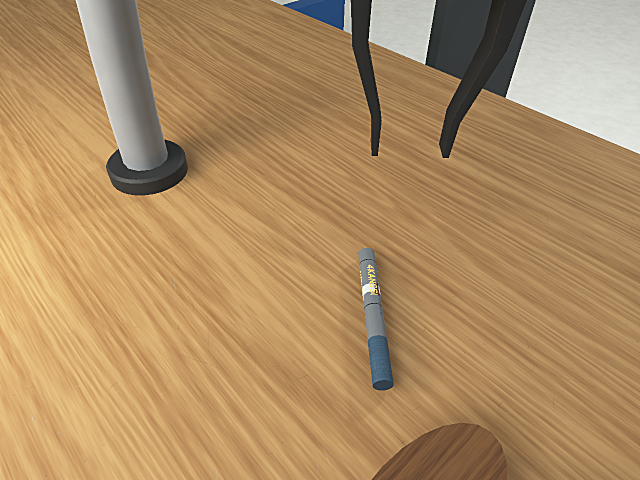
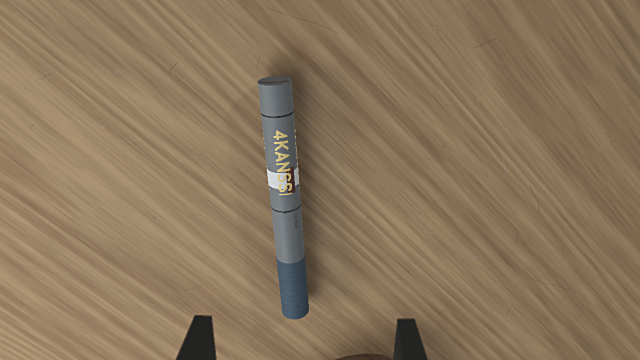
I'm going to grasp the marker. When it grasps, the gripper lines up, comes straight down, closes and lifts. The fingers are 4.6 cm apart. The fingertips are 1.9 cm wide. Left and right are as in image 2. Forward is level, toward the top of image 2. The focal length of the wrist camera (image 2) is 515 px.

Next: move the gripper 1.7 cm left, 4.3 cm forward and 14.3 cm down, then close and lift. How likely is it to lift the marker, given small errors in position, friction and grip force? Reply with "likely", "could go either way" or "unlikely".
unlikely

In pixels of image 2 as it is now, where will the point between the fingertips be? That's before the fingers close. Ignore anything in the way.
(277, 47)

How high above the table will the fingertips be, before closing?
0.4 cm
